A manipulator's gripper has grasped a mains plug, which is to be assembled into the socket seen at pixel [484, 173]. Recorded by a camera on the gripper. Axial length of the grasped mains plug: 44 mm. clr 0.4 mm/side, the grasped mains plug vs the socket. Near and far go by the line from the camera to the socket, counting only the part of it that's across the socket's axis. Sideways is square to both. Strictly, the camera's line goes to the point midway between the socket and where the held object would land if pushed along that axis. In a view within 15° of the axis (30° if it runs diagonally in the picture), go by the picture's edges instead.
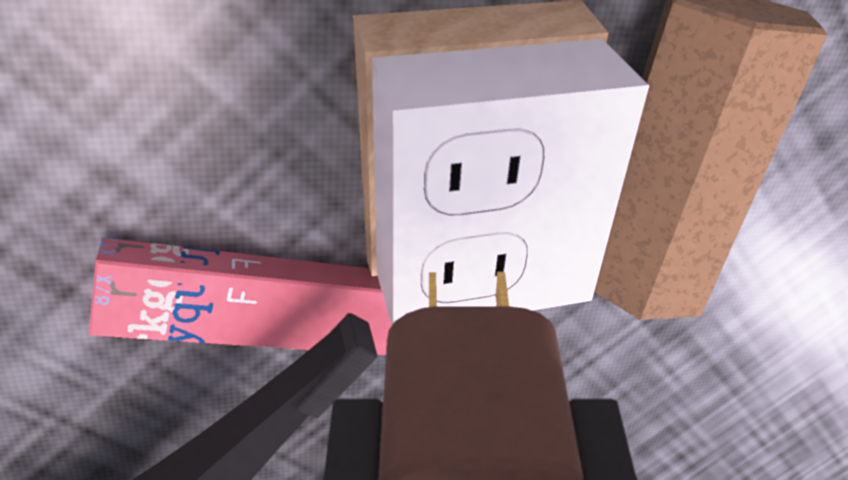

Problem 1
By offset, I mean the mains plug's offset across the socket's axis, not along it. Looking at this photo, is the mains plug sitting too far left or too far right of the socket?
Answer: It's sitting too far left.
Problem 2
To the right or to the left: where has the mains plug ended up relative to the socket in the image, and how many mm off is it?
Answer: To the left, 12.4 mm
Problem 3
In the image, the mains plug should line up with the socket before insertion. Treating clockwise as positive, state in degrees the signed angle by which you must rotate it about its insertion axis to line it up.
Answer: +2°
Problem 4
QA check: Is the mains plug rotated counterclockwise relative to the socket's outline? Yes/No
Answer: Yes
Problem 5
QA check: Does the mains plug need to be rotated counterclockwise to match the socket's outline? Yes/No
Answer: No
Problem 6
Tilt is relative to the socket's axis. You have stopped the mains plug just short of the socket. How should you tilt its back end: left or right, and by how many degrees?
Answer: Right, 13°
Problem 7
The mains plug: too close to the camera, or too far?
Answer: Too far
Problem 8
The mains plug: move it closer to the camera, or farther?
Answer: Closer
